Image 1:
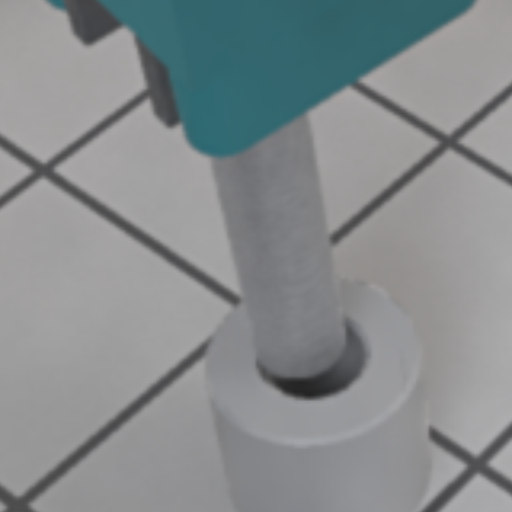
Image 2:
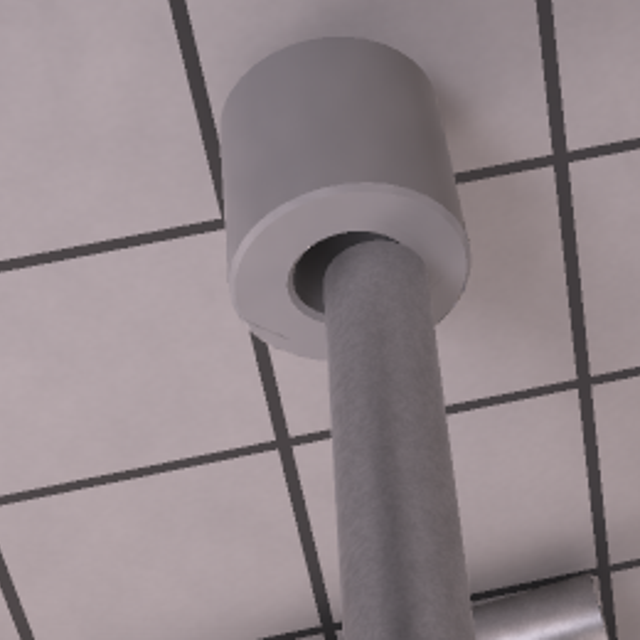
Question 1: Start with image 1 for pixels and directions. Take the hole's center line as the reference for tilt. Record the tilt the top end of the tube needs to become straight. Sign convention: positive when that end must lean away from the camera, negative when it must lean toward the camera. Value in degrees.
4°
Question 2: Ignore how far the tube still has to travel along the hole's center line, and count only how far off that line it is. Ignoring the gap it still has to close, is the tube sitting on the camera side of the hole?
No
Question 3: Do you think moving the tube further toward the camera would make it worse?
No
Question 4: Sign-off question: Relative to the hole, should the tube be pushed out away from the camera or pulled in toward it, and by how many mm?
In toward the camera, 1.3 mm
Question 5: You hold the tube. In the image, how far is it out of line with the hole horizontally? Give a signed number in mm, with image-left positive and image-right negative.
+0.8 mm
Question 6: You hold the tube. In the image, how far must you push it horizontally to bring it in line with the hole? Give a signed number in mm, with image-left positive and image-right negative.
-0.8 mm
